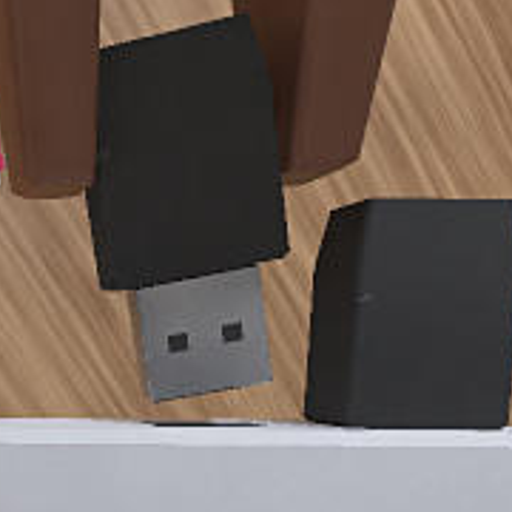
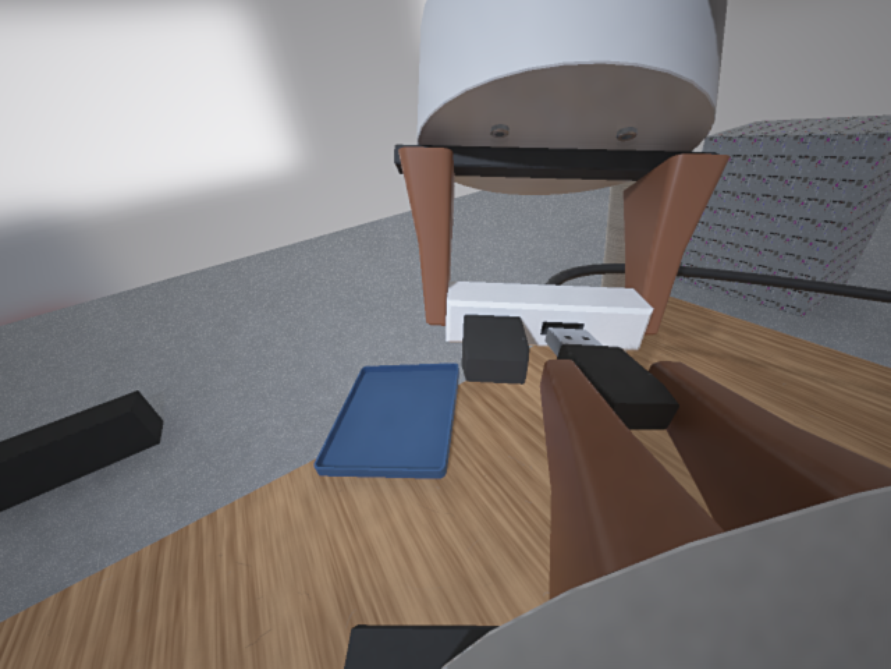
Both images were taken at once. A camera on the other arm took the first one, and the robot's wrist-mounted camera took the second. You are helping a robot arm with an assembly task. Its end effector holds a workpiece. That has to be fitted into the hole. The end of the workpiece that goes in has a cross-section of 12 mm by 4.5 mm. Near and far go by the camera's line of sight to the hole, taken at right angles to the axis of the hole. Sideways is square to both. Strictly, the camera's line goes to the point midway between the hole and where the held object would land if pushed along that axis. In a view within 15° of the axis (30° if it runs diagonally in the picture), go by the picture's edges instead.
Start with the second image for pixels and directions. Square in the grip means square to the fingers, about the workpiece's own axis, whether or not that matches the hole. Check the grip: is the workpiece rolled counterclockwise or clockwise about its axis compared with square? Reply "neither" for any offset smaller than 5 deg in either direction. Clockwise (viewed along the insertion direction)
Clockwise
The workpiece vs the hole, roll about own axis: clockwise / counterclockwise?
Clockwise
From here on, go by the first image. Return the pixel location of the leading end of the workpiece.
(205, 390)
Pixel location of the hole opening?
(204, 424)
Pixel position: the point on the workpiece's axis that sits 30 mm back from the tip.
(165, 94)
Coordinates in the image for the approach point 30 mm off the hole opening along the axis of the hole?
(220, 129)
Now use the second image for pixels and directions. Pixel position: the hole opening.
(562, 329)
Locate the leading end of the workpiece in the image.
(565, 335)
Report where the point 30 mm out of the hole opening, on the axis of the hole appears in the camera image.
(592, 396)
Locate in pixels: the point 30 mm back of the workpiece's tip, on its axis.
(628, 402)
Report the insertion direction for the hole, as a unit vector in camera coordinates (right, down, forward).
[0.06, -0.51, 0.86]
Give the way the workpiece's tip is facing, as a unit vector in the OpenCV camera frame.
[-0.15, -0.47, 0.87]
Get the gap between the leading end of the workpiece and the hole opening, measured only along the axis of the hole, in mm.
3.6 mm
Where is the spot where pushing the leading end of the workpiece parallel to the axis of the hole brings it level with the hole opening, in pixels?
(562, 329)
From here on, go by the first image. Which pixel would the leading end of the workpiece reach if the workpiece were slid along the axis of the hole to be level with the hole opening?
(203, 424)
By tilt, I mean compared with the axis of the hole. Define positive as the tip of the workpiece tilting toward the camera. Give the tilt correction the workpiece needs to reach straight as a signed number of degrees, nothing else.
7
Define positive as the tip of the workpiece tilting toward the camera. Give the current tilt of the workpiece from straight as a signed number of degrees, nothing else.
-7
